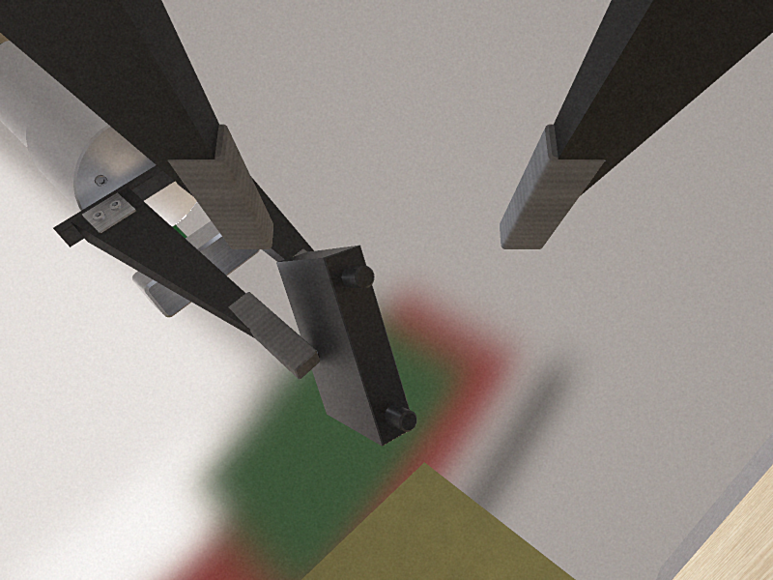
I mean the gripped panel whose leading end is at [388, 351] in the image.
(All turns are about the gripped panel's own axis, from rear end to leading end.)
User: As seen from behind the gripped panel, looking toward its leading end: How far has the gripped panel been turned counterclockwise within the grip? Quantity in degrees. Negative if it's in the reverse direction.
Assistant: +19
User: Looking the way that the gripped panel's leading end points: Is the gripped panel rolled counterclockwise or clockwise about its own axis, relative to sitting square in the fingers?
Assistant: Counterclockwise
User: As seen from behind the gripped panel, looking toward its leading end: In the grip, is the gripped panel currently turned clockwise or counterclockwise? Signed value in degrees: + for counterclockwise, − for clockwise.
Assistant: +19
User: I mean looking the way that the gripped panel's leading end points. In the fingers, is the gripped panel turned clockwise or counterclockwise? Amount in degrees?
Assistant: 19° counterclockwise
